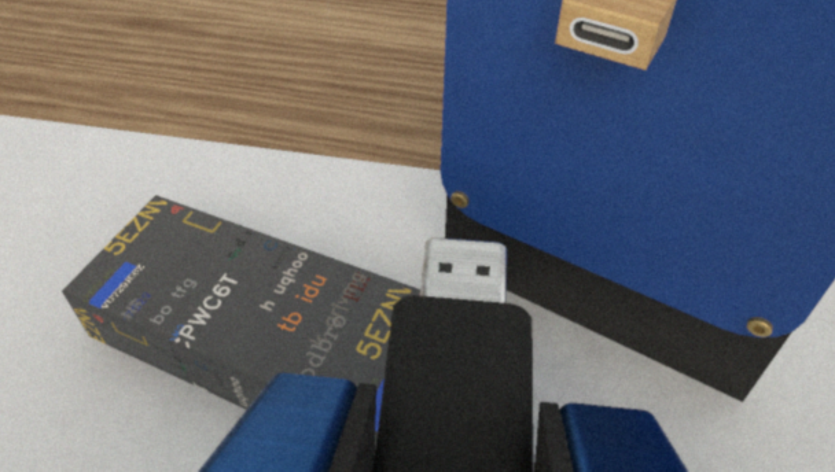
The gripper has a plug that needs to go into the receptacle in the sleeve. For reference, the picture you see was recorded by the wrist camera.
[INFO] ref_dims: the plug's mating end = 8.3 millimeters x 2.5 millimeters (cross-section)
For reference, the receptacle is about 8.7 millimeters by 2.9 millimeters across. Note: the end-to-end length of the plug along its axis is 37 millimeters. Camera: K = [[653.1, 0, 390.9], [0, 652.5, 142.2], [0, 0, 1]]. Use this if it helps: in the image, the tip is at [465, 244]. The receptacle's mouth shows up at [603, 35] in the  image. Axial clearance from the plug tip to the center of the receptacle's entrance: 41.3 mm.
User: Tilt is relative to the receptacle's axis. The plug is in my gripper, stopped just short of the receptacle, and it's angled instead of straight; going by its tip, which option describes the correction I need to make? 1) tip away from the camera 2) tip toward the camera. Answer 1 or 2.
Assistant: 1
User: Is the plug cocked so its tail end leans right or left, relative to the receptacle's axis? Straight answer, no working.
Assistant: Right
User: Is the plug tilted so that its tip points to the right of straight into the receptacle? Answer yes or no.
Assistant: no
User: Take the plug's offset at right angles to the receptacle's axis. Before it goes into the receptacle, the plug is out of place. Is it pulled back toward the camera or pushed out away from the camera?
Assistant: Pushed out
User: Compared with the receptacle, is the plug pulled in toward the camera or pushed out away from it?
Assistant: Pushed out
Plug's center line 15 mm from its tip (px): [456, 395]
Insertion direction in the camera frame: [0.53, -0.57, 0.62]
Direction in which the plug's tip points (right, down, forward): [0.12, -0.81, 0.58]
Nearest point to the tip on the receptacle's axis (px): [466, 230]
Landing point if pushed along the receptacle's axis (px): [600, 48]
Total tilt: 28°
